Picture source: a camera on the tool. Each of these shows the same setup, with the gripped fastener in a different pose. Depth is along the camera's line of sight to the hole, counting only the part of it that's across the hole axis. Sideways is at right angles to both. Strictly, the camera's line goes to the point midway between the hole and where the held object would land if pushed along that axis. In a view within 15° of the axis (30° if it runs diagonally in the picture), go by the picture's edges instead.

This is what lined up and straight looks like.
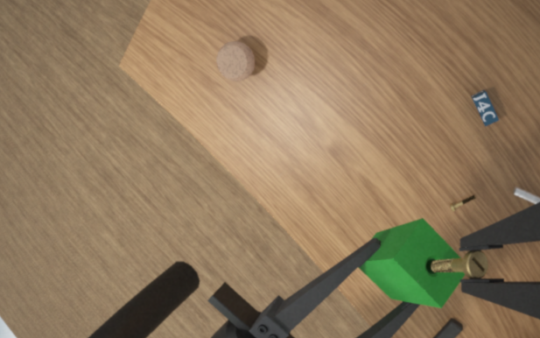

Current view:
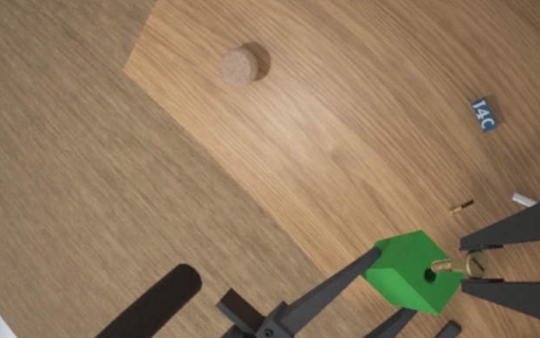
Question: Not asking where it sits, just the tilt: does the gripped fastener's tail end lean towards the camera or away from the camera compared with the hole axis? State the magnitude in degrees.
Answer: 0°
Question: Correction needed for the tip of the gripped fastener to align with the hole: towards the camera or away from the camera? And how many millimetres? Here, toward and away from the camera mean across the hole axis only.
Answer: away, 4 mm
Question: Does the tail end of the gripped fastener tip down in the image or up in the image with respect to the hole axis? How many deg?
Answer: 0°

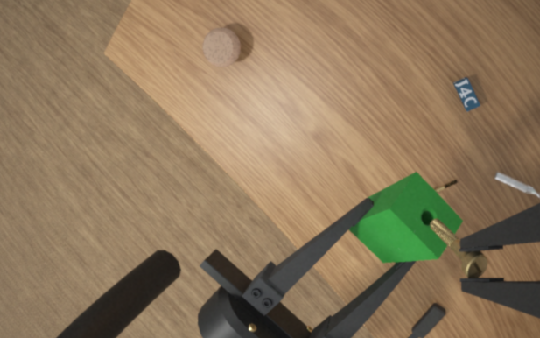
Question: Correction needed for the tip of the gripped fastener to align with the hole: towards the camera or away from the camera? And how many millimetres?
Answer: away, 3 mm
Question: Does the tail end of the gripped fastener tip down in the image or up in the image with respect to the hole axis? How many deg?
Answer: down, 33°

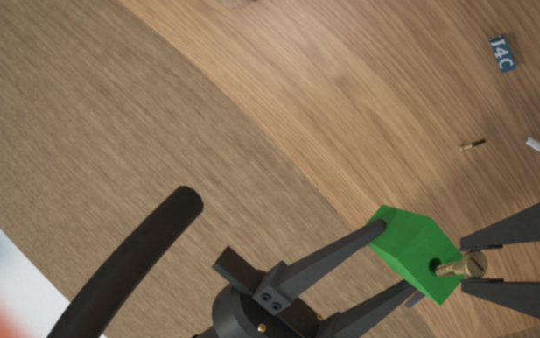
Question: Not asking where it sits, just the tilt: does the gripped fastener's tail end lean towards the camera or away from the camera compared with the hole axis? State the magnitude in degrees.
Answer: towards, 12°
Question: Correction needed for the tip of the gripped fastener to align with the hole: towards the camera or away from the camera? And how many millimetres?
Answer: towards, 2 mm
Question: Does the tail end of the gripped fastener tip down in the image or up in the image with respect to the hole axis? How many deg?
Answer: up, 14°
